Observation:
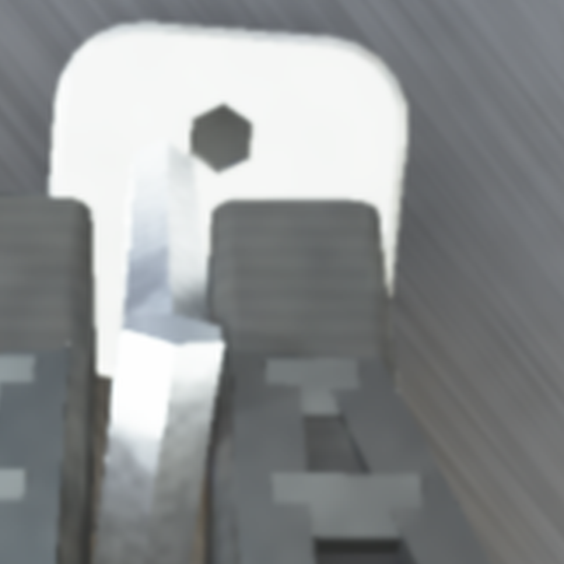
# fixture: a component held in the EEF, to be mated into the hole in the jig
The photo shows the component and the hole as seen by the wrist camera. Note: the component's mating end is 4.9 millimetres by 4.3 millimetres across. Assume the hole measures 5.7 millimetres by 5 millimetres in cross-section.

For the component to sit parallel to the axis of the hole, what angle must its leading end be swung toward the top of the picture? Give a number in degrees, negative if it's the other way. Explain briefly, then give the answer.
Leading end at (161, 172)
30 mm back along its center line: (163, 284)
If it were straight, that would be at (140, 219)
The difference has a component of 65.8 px toward the bottom of the picture
At about 18.67 px/mm, that's 65.8 / 18.67 = 3.5 mm
Its tail end leans asin(3.5 / 30) = 7° that way, so its leading end points toward the top of the picture
Answer: -7
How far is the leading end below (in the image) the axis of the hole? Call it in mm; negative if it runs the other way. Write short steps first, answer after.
Leading end at (161, 172), hole at (221, 138)
Gap along the axis ≈ 11.4 mm
Pushed straight in, it lands at (166, 160)
Its miss has a component of 21.7 px toward the bottom of the picture
Scale that way ≈ 12.84 px/mm
Offset = 21.7 / 12.84 = 1.7 mm
Answer: 1.7
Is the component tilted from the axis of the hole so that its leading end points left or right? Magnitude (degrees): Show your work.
Leading end at (161, 172)
30 mm back along its center line: (163, 284)
If it were straight, that would be at (140, 219)
The difference has a component of 22.6 px right
At about 18.81 px/mm, that's 22.6 / 18.81 = 1.2 mm
Its tail end leans asin(1.2 / 30) = 2° that way, so its leading end points left
Answer: 2° left
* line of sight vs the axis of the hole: 4°
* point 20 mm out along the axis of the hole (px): (221, 157)
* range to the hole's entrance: 12.6 cm
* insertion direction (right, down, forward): [0.04, -0.16, 0.99]
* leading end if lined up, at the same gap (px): (221, 148)
